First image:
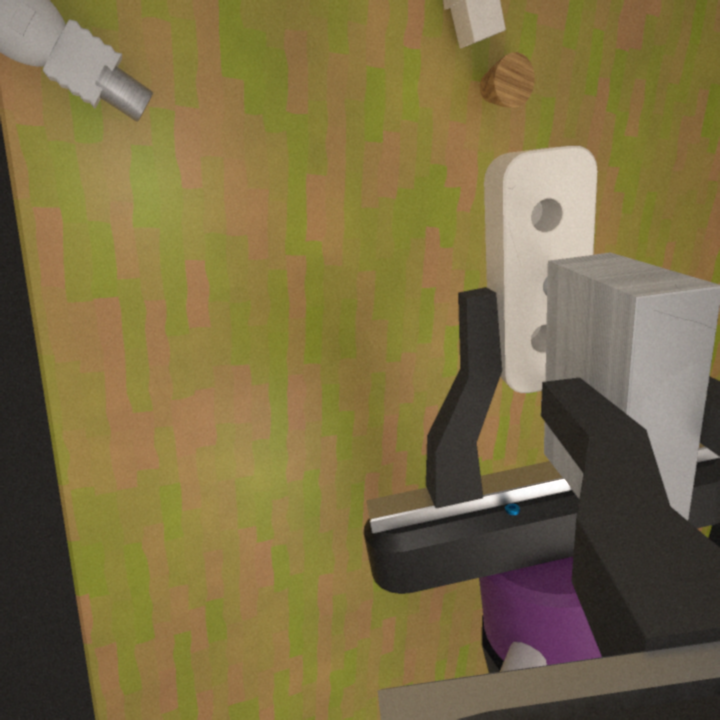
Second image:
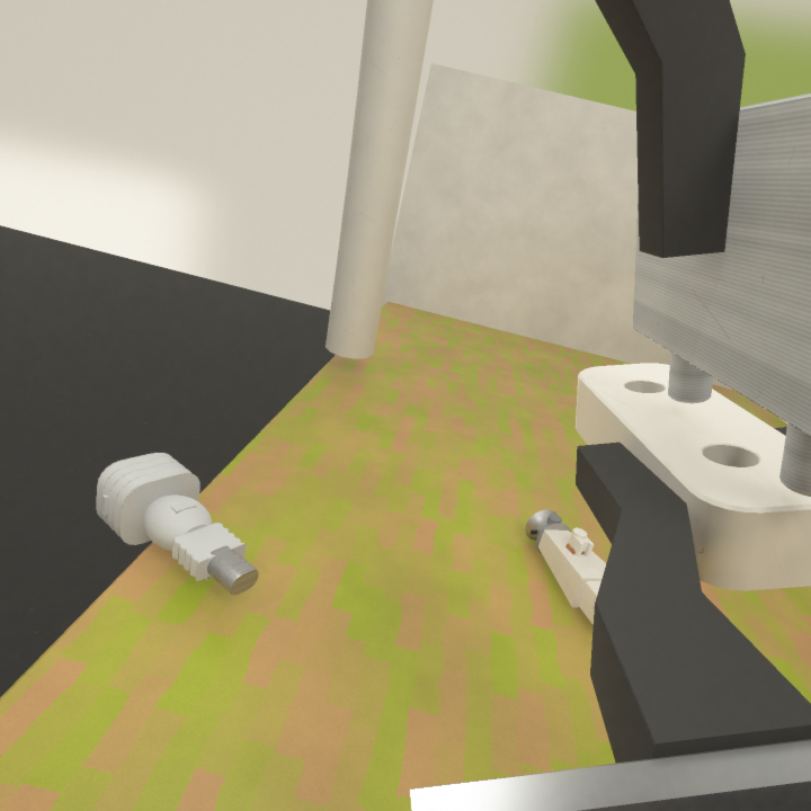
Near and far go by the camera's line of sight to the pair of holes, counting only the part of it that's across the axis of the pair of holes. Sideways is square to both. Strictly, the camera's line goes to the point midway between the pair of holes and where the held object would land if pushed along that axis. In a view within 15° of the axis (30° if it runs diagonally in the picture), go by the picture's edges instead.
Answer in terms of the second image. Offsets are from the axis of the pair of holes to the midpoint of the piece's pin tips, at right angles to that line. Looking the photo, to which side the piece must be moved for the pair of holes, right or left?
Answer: Left

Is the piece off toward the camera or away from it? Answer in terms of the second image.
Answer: toward

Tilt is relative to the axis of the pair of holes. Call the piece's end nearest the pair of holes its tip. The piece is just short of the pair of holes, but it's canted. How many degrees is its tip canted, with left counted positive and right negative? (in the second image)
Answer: -2.3°

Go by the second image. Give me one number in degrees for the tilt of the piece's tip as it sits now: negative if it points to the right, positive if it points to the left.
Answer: -2.3°
